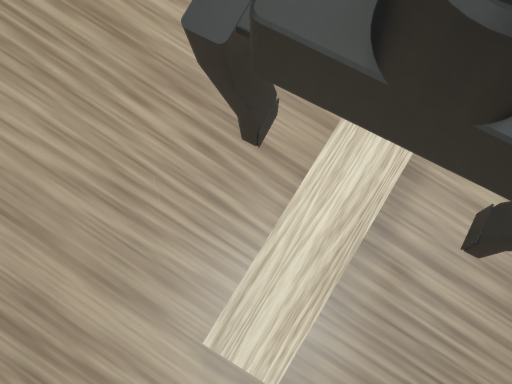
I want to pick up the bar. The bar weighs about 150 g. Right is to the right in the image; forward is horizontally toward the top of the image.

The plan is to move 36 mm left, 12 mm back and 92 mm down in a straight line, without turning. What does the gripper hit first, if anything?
The table
